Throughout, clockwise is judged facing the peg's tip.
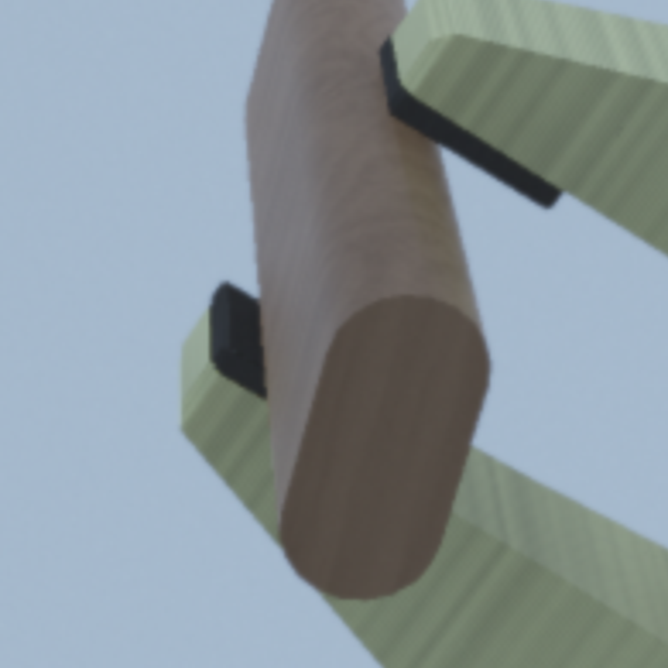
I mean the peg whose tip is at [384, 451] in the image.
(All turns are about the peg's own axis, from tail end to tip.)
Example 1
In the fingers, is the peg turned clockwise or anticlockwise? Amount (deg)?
18° anticlockwise
